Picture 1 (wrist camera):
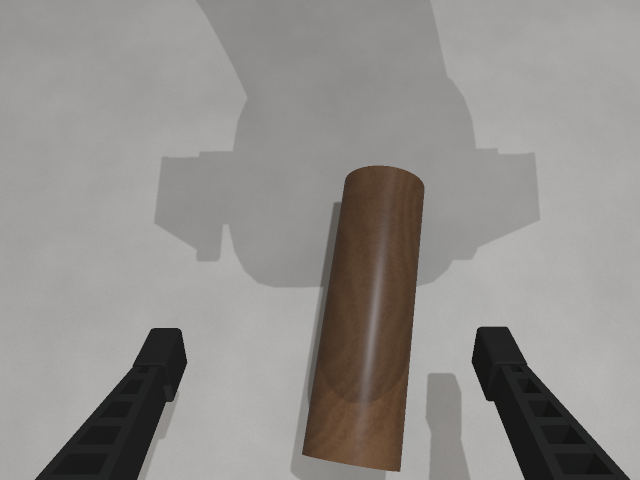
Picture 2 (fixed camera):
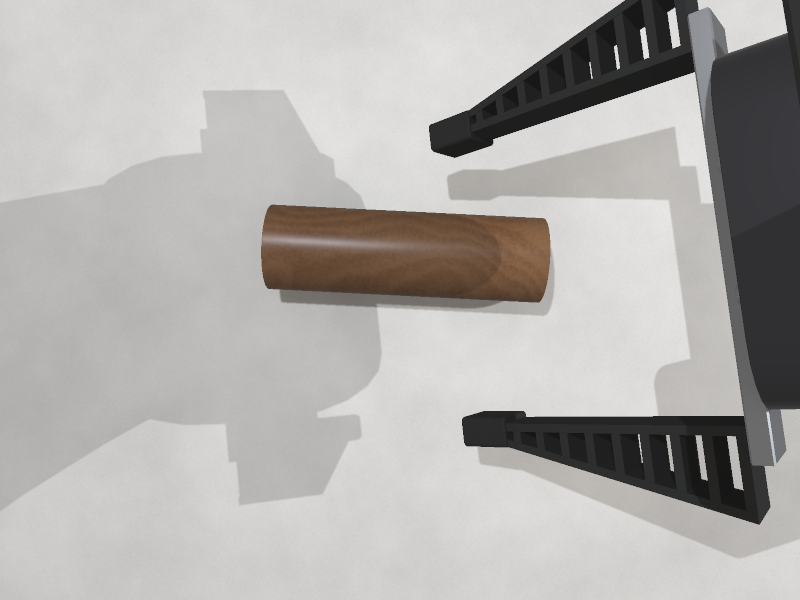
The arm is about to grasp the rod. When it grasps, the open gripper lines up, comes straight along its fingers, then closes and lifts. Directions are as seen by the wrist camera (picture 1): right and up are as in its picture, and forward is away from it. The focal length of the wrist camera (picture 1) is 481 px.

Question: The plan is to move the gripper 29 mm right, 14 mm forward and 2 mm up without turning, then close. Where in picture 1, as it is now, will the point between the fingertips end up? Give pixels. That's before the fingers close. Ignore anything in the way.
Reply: [404, 331]

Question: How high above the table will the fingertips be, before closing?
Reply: 28 mm

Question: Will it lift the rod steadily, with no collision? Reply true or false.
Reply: true

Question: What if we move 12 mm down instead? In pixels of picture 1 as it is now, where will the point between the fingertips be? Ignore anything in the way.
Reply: [328, 380]

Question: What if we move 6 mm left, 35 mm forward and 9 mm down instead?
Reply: [313, 349]
